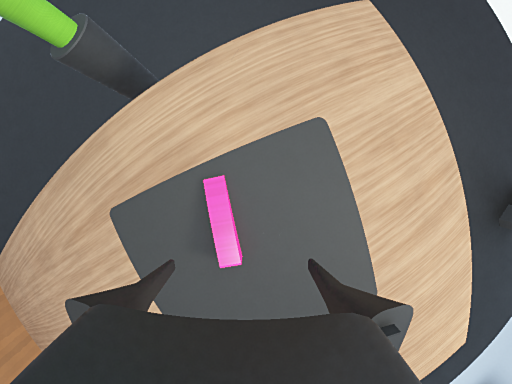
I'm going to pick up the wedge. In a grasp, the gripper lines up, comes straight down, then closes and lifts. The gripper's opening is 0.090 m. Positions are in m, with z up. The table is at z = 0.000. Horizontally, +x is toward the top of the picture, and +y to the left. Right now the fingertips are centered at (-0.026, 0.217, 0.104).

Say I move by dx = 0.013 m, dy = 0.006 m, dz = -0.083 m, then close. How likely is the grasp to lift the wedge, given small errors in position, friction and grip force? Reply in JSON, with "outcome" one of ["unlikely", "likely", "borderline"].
{"outcome": "unlikely"}

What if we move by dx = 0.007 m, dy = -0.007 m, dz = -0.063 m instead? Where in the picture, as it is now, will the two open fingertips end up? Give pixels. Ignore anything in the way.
(204, 230) and (300, 228)
